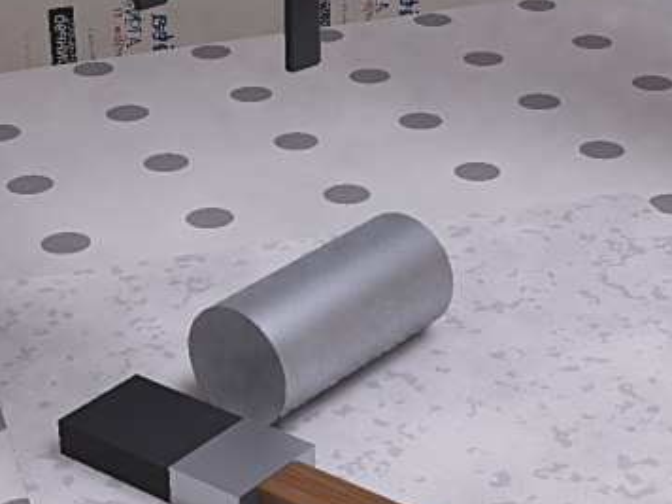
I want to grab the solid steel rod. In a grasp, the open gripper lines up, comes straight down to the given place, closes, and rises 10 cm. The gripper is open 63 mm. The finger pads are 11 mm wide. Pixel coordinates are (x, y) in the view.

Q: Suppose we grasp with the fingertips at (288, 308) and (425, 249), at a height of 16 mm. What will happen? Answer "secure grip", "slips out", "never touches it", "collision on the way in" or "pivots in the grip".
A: collision on the way in
